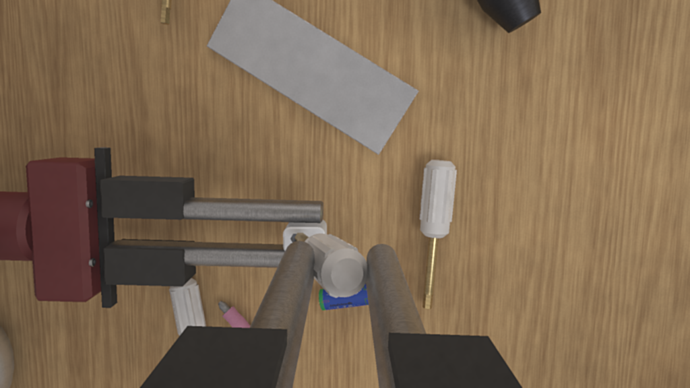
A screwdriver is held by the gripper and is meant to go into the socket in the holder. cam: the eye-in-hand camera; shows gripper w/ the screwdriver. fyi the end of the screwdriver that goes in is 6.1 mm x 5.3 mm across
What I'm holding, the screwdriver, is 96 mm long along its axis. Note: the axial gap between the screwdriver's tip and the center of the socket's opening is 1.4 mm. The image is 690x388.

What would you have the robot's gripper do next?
Swing the screwdriver's tail end 15.7° left and 5.1° toward the bottom of the picture, pivoting on its tip. Turn it 2.1° counterclockwise, as seen from its tail end. Shift the screwdriver 2 mm left and 1 mm toward the bottom of the picture. Then guide it straight in.
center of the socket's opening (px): [296, 238]
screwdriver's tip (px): [299, 237]
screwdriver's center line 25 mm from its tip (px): [308, 244]
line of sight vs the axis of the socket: 15.1°
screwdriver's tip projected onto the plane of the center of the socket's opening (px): [300, 236]
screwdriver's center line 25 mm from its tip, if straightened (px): [295, 249]
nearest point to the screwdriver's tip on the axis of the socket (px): [295, 239]
